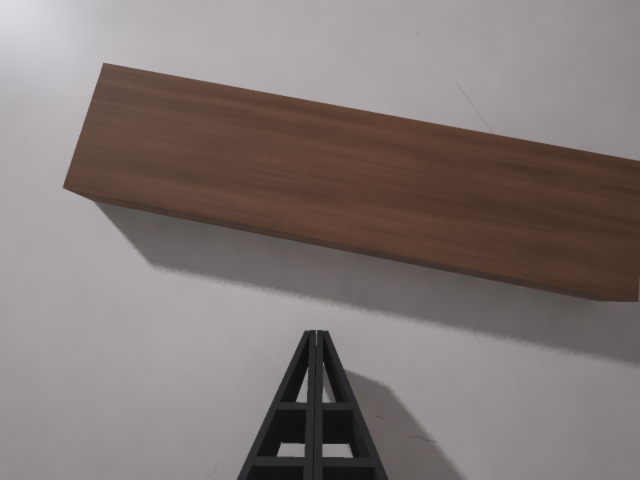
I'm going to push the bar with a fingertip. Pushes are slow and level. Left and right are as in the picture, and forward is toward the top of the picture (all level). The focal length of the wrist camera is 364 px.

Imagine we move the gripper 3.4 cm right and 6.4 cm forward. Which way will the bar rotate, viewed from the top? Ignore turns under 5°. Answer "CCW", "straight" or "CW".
CCW

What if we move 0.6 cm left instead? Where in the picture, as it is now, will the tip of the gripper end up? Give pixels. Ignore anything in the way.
(296, 344)
